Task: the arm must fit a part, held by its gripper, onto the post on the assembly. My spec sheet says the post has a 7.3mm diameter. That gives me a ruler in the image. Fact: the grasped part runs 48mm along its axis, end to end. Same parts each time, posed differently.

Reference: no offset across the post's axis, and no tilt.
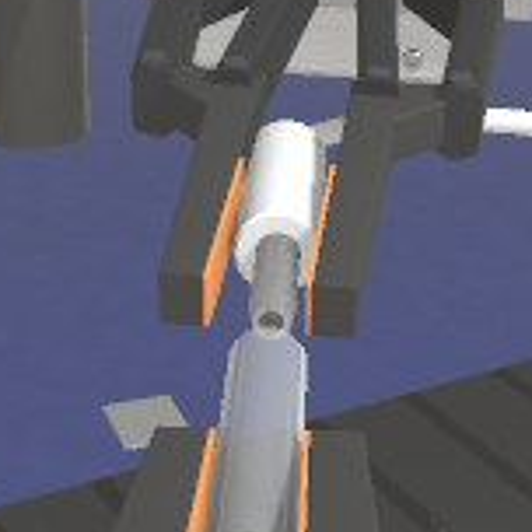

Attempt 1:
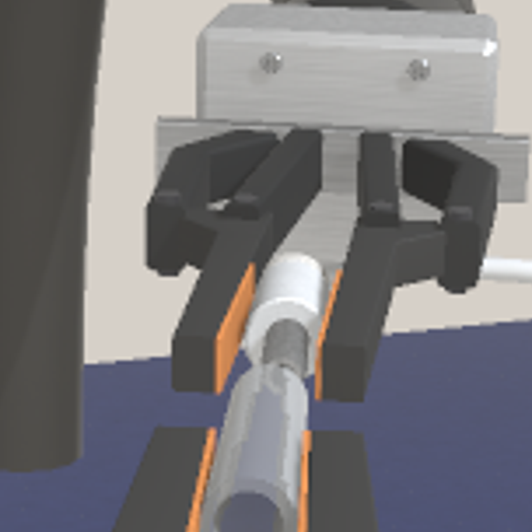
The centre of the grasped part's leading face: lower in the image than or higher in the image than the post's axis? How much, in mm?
0.1 mm lower

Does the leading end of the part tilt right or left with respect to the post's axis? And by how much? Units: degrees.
1° right

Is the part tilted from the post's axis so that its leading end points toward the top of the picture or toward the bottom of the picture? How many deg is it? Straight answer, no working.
1° up

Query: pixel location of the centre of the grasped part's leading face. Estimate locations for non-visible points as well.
(269, 401)

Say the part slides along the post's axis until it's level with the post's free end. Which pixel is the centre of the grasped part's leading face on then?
(273, 376)

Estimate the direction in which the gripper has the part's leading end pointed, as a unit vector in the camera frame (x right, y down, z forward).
[0.00, -0.16, 0.99]

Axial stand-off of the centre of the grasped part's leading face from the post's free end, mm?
Can't tell exactly from nearly end-on: probably 0 to 24 mm. A look from the side would help.

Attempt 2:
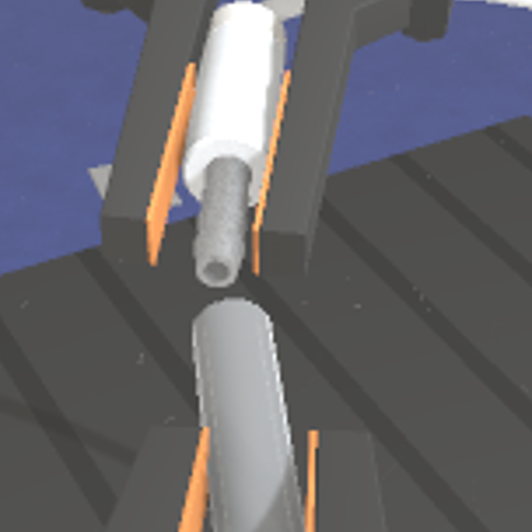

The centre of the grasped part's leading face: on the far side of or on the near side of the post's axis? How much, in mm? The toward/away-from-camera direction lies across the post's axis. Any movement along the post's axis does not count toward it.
2.3 mm to the far side

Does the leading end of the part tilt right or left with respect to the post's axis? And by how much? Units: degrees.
9° left

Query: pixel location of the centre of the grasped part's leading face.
(231, 328)

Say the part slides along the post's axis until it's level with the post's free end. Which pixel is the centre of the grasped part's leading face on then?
(235, 286)

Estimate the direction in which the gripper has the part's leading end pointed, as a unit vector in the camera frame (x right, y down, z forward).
[-0.15, -0.58, 0.80]

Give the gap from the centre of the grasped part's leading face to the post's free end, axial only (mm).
9.2

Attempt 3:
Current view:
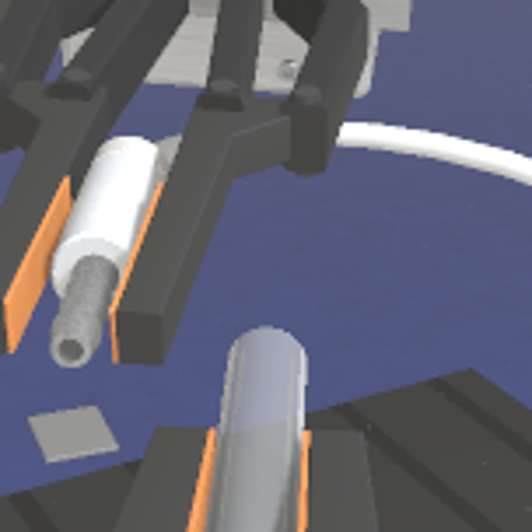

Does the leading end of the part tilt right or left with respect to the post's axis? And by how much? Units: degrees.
0°

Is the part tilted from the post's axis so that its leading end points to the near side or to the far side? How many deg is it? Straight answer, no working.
0°

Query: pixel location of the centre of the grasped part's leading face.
(267, 360)

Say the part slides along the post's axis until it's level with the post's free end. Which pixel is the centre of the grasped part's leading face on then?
(268, 353)

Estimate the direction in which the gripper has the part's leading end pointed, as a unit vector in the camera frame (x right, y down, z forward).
[0.00, -0.39, 0.92]

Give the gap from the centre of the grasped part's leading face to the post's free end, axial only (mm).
2.2

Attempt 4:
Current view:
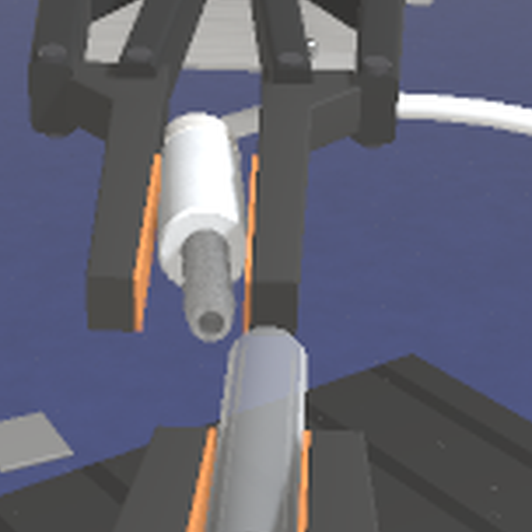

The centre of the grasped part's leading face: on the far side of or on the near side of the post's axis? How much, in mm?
6.3 mm to the far side

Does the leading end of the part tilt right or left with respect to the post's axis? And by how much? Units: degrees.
7° right

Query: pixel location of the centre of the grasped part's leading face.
(267, 360)

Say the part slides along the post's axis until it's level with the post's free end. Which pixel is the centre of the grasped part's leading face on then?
(267, 357)

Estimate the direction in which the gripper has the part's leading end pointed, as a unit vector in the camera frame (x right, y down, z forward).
[0.00, -0.40, 0.92]

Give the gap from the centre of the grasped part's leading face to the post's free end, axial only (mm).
1.0

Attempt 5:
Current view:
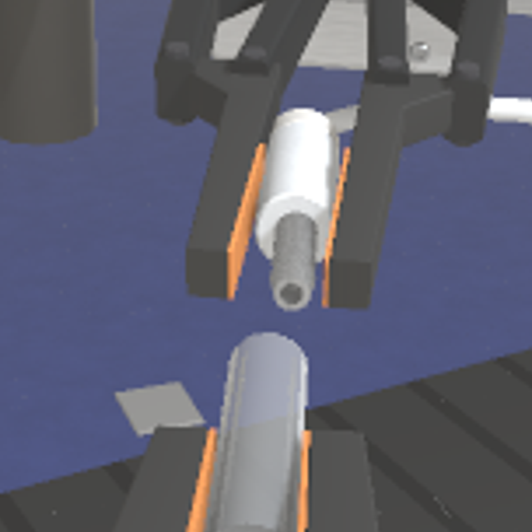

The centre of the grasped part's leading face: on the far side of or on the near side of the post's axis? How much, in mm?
2.1 mm to the near side

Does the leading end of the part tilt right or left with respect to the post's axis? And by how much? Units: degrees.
0°

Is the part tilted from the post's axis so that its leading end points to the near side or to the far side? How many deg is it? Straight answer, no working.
2° to the far side

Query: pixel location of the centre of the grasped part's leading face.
(268, 366)

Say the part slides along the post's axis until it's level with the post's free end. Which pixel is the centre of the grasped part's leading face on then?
(276, 280)

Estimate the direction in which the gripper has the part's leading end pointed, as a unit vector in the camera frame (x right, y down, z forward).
[0.00, -0.36, 0.93]

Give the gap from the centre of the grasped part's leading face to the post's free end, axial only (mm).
27.3

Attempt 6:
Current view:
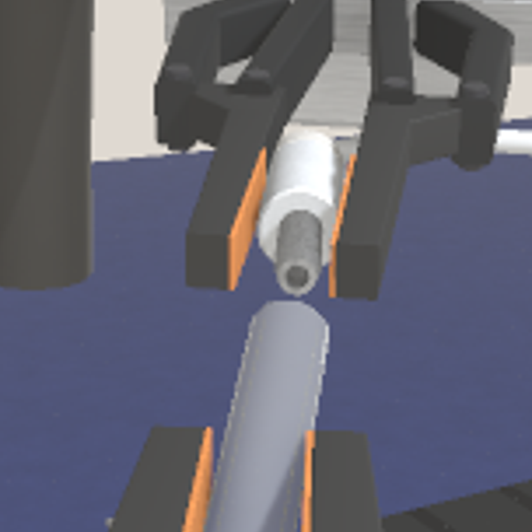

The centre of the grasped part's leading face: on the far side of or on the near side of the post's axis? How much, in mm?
1.5 mm to the far side

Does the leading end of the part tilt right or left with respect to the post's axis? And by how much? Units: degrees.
4° right

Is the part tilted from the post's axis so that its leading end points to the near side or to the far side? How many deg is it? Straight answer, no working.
20° to the near side

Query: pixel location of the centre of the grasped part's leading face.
(290, 329)

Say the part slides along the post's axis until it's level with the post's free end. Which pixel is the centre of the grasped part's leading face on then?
(294, 286)

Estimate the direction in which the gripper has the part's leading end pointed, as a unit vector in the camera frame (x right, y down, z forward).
[0.10, -0.58, 0.81]

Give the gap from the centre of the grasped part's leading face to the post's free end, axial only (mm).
18.5

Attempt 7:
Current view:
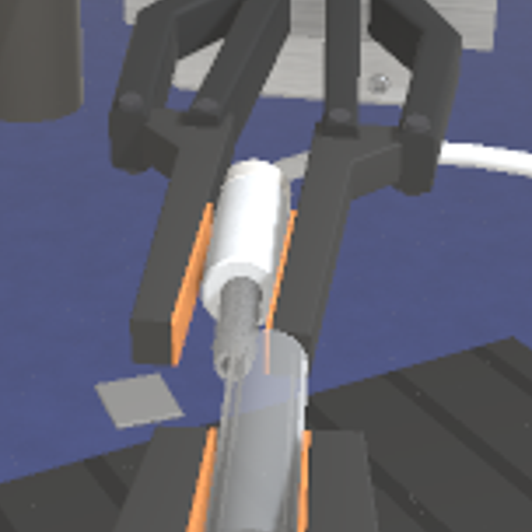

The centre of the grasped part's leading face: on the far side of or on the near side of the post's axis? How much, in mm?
17.9 mm to the near side

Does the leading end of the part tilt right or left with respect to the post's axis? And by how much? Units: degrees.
0°

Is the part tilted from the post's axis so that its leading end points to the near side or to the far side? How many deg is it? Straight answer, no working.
3° to the far side

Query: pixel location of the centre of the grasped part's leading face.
(268, 363)

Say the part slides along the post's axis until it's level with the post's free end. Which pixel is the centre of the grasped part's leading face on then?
(276, 270)

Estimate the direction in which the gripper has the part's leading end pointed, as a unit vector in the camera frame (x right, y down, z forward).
[0.00, -0.38, 0.92]

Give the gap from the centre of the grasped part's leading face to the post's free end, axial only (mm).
27.6
